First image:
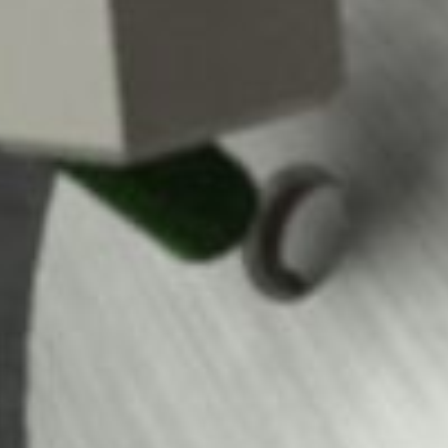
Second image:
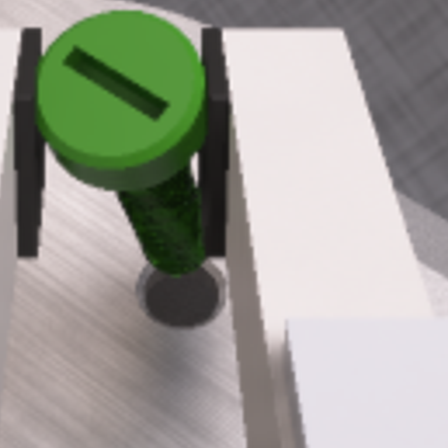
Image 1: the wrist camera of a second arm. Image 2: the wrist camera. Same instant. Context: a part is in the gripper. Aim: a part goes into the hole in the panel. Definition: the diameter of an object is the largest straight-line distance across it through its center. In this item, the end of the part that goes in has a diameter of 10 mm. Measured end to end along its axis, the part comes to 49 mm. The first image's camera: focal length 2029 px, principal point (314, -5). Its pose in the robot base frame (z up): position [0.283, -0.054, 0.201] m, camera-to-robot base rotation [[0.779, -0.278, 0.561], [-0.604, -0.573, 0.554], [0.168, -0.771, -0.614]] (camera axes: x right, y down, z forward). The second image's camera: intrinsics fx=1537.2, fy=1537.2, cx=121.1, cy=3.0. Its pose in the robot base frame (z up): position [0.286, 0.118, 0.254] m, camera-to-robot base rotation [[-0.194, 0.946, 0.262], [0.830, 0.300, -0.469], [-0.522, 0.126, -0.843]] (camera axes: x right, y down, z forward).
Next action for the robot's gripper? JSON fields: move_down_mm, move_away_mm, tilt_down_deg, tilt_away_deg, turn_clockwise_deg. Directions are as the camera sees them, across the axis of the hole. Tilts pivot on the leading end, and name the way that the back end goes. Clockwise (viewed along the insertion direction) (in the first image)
{"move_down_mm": -0.3, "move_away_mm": 0.9, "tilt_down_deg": 14, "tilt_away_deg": 9, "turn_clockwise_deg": 0}
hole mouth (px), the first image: (293, 232)
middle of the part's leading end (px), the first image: (212, 213)
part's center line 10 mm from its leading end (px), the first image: (152, 165)
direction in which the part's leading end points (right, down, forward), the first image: [0.45, 0.47, 0.76]
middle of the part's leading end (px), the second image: (177, 241)
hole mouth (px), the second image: (181, 289)
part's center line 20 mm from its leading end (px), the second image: (155, 185)
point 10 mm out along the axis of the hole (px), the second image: (183, 250)
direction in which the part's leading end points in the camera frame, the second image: [0.17, 0.48, 0.86]
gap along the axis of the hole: 11 mm
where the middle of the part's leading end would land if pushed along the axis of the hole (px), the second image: (175, 287)
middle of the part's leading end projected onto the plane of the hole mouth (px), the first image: (299, 238)
